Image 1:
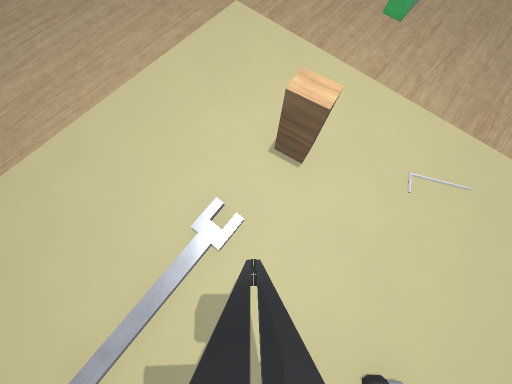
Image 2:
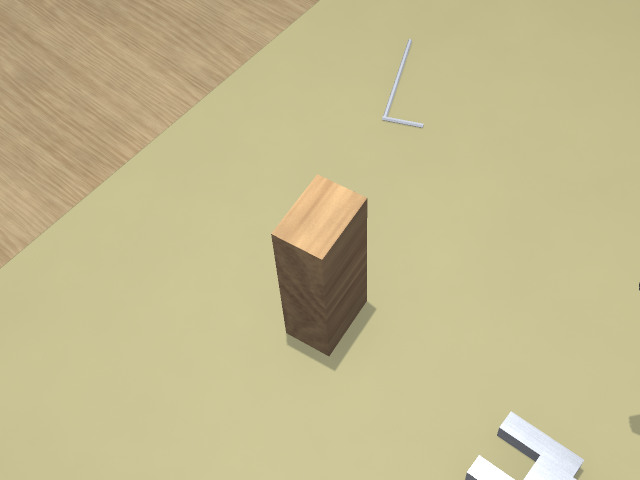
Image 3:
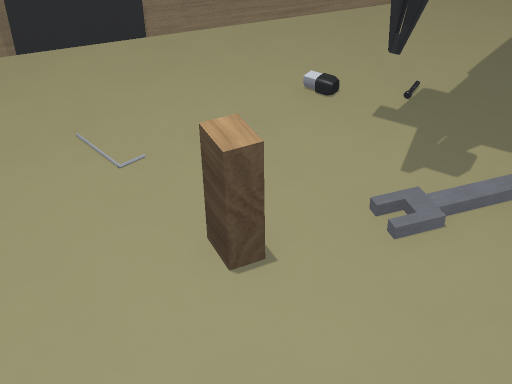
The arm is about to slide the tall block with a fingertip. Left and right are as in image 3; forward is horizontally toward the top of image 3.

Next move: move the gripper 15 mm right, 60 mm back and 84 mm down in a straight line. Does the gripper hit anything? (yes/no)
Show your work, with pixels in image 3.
Path of the gripper's tip: [393, 53] to [414, 185]
Height above the table: 117 mm to 33 mm
Nothing is in the way.
Answer: no
